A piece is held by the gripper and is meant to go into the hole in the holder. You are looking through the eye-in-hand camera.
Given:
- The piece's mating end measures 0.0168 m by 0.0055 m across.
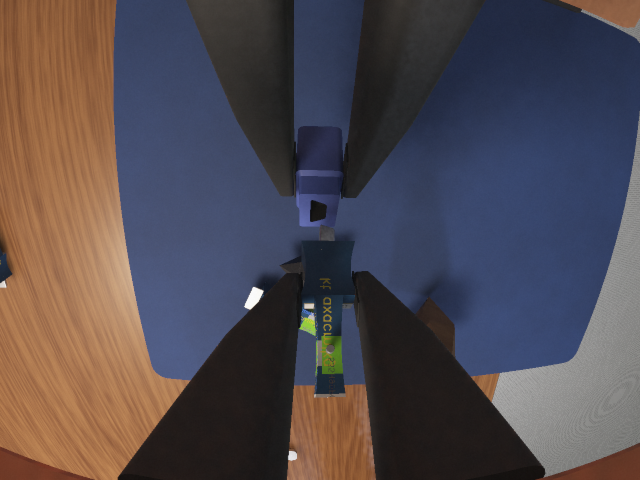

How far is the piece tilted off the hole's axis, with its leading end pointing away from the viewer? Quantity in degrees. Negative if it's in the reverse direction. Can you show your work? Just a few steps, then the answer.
If it were straight, the piece would be seen about 65° from end-on
It's seen about 64° from end-on
Its back end leans 65 - 64 = 1° toward the viewer, so its leading end points away from the viewer
So: 1

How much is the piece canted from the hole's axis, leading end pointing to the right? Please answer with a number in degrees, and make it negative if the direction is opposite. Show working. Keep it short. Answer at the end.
Leading end at (326, 234)
50 mm back along its center line: (328, 374)
If it were straight, that would be at (325, 374)
The difference has a component of 2.4 px to the right
At about 3.08 px/mm, that's 2.4 / 3.08 = 0.8 mm
Its back end leans asin(0.8 / 50) = 1° that way, so its leading end points to the left
So: -1
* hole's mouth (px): (318, 211)
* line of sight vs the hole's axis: 62 degrees
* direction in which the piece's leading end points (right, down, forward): [-0.01, -0.92, 0.40]
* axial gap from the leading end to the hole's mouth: 9.9 mm
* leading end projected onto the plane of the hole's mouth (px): (326, 211)
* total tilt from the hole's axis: 1 degree
